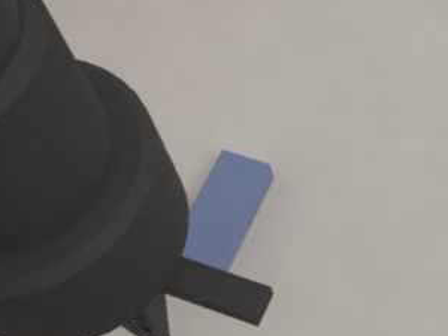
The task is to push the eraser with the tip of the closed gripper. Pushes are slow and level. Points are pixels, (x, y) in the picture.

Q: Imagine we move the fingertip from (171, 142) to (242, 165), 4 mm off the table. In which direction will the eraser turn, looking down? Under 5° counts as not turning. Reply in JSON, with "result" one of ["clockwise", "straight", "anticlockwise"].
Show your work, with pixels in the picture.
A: In the picture, it goes mostly right.
The center of mass is at (220, 218).
The push's line passes above the center of mass.
Pushing right, above the center of mass, turns it clockwise.
Answer: {"result": "clockwise"}
